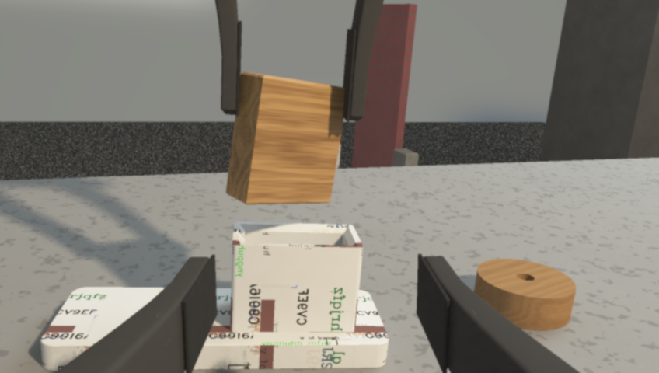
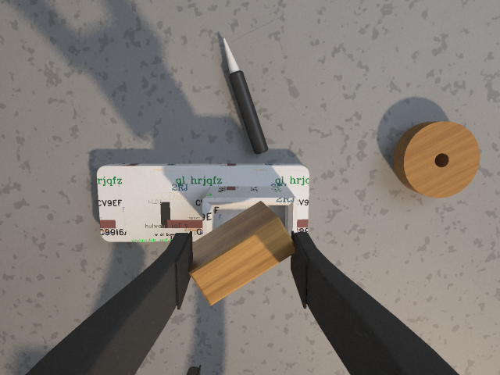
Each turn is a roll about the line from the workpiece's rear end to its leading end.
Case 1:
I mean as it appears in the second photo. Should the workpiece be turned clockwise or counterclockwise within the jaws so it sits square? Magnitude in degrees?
clockwise, 31°
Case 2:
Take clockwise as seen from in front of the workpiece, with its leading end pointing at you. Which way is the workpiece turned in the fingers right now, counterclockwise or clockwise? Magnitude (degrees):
clockwise, 31°
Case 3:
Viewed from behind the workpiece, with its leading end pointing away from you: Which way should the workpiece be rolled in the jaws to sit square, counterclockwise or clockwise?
clockwise
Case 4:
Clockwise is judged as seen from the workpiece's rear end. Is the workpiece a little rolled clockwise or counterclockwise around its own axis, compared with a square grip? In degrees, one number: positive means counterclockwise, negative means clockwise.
31
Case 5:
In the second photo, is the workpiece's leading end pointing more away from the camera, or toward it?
away
